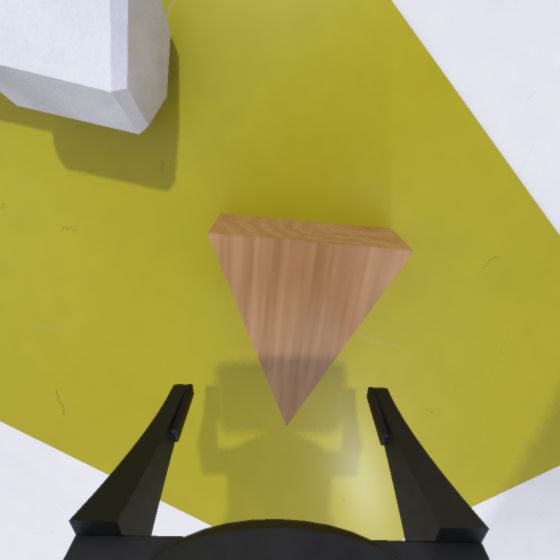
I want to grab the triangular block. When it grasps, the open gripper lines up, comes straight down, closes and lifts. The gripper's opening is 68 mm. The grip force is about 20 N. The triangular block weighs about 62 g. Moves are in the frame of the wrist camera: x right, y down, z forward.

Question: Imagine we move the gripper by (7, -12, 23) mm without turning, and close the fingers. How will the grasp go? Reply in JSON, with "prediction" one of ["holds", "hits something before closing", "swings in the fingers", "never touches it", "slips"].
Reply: {"prediction": "holds"}
